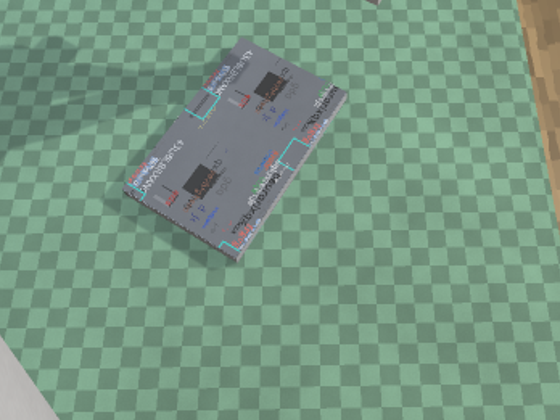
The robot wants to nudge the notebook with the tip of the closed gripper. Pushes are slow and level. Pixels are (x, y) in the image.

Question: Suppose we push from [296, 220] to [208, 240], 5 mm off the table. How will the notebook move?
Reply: It slides, and turns clockwise by about 20° (seen from above).
